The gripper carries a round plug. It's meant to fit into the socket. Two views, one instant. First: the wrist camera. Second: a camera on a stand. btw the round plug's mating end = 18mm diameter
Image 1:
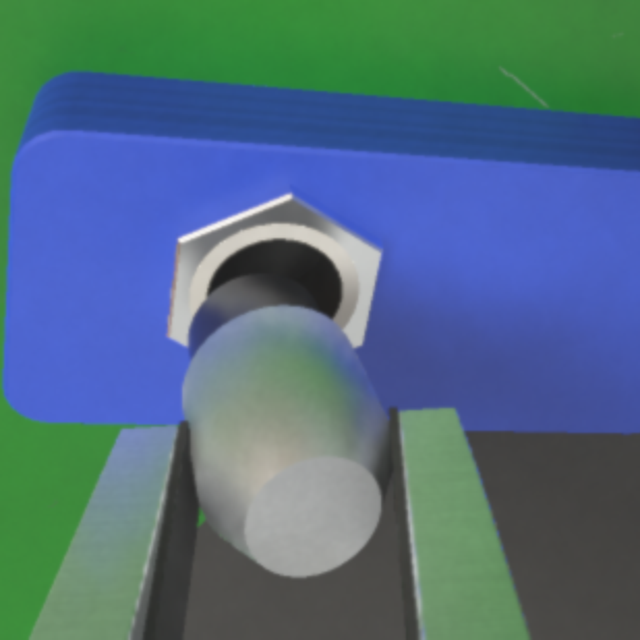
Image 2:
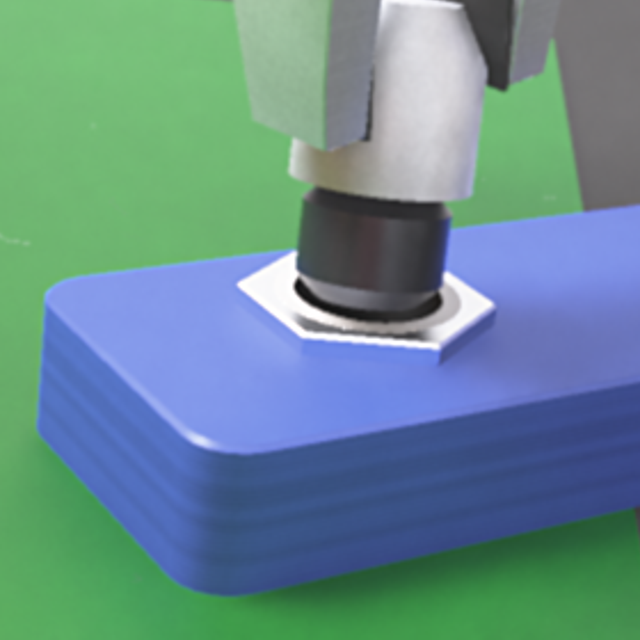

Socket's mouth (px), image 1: (275, 295)
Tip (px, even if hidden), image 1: (251, 323)
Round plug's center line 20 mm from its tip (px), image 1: (282, 417)
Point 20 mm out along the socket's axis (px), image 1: (287, 405)
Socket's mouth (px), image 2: (367, 292)
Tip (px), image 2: (366, 297)
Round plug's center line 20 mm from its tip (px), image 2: (386, 132)
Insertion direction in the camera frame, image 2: [-0.11, 0.95, 0.29]
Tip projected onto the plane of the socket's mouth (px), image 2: (365, 307)
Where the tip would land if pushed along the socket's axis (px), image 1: (251, 317)
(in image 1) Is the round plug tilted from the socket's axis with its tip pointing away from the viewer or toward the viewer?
Away
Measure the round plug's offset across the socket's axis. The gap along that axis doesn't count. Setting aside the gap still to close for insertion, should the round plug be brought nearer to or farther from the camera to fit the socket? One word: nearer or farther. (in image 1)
nearer
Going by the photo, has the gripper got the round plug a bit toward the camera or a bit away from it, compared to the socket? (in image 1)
A bit away from the camera, 3.1 mm.
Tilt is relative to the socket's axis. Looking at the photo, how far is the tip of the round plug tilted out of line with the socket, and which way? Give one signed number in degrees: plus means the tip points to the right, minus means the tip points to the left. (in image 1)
-8°
